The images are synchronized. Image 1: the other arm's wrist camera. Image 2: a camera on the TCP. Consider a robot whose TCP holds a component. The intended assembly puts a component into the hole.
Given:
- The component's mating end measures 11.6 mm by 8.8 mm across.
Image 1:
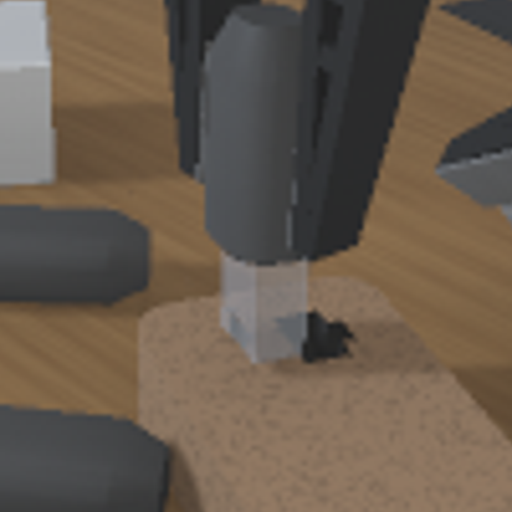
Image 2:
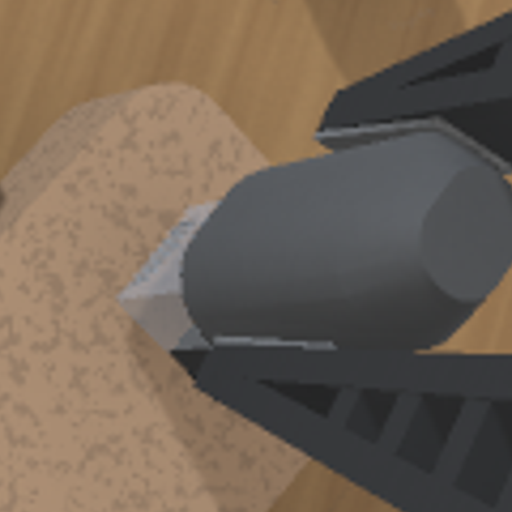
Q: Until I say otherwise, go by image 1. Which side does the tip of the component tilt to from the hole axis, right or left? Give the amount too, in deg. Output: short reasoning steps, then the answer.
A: Tip at [260, 340]
30 mm back along its center line: [265, 130]
If it were straight, that would be at [272, 137]
The difference has a component of 7.2 px left
At about 8.06 px/mm, that's 7.2 / 8.06 = 0.9 mm
Its back end leans asin(0.9 / 30) = 2° that way, so its tip points right
Final answer: right, 2°

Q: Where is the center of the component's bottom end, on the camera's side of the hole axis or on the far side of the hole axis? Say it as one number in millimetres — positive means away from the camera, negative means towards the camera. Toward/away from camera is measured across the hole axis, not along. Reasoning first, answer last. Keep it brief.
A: Image 1: tip at [260, 340], hole at [312, 336]
Image 2: tip at [176, 278], hole at [233, 332]
Let g be the gap along the axis, d the offset away from image 1's camera, and s the offset to the right in image 1
s ≈ -6.9 mm
In image 1 it looks -1.1 mm out along the axis: 0.84 g + 0.54 d + 0.01 s = -1.1
In image 2 it looks -5.2 mm out along the axis: 0.45 g + 0.83 d + 0.33 s = -5.2
Solving: g = 1.6 mm, d = -4.4 mm
Final answer: -4.4

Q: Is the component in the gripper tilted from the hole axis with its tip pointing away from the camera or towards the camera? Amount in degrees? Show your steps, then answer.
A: If it were straight, the component would be seen about 57° from end-on
It's seen about 61° from end-on
Its back end leans 61 - 57 = 4° away from the camera, so its tip points towards the camera
Final answer: towards, 4°
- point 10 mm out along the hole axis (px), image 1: [316, 272]
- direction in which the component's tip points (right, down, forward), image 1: [-0.06, 0.86, 0.50]
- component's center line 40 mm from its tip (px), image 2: [433, 239]
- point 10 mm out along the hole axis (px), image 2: [284, 332]
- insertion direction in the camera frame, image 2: [-0.50, 0.03, 0.87]
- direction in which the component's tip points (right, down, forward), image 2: [-0.55, 0.08, 0.83]
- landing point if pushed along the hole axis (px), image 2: [169, 279]
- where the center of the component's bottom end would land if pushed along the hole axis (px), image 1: [260, 350]
